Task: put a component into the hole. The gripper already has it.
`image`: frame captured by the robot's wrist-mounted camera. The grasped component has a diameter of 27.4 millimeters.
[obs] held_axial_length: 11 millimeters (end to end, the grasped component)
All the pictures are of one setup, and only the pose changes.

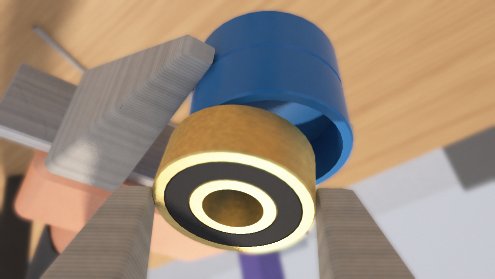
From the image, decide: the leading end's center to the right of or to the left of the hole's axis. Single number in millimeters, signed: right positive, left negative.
-5.2
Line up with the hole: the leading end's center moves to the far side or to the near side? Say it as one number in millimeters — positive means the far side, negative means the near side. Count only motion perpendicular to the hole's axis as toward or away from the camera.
+0.4
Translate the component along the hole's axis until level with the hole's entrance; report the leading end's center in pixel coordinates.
(241, 150)

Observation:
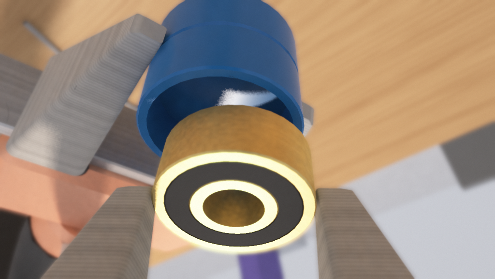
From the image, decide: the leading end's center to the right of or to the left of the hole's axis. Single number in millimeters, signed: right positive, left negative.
+3.5
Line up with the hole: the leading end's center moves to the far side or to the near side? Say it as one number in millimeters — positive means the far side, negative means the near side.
-1.9
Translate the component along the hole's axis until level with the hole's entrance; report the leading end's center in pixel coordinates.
(238, 139)

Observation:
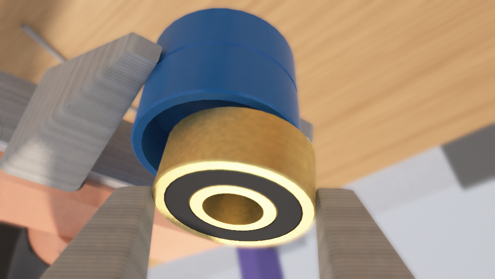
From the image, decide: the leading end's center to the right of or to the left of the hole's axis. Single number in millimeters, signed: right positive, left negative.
+4.4
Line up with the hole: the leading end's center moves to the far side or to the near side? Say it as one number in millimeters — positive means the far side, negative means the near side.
+0.3
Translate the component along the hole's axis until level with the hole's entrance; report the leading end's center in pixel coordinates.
(240, 153)

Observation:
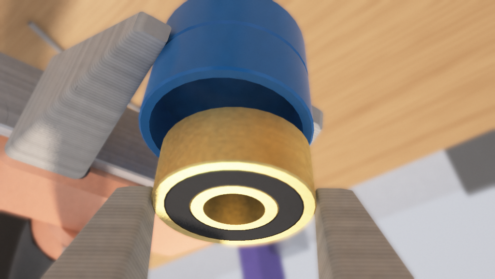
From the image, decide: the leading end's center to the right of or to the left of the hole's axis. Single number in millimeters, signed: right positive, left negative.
+2.1
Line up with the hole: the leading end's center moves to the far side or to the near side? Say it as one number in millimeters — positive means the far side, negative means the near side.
-3.1
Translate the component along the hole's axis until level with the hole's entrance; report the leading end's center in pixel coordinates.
(236, 147)

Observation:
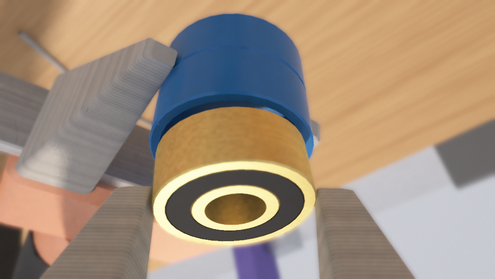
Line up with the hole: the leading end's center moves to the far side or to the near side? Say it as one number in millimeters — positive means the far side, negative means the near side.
+2.2
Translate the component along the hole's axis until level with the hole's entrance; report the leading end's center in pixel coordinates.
(232, 144)

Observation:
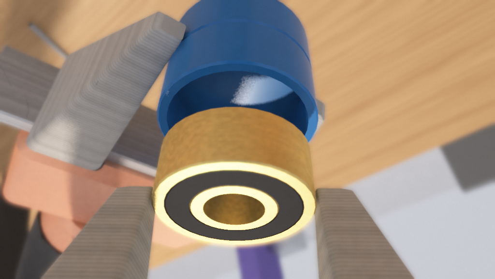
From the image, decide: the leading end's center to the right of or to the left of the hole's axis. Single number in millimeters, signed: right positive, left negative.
0.0
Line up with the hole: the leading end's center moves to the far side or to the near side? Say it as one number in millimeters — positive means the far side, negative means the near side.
0.0
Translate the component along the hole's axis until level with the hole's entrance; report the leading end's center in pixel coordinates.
(237, 125)

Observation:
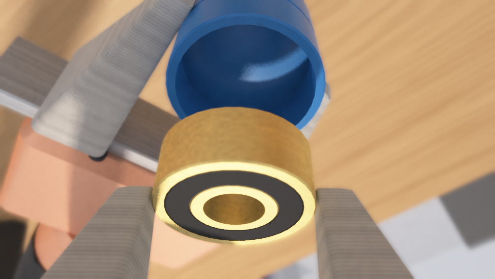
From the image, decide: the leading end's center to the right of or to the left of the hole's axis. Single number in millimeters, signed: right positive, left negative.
-1.3
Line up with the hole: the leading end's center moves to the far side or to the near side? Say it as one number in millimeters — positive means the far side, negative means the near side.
-6.3
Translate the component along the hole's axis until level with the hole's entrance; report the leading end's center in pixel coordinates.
(238, 115)

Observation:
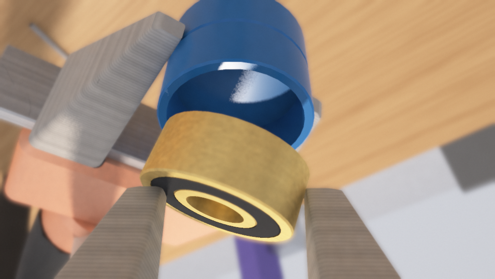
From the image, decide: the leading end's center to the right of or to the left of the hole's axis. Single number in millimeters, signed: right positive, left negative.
+0.3
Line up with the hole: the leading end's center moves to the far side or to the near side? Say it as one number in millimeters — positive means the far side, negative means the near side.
+2.5
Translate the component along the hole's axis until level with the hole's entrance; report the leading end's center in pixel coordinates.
(237, 114)
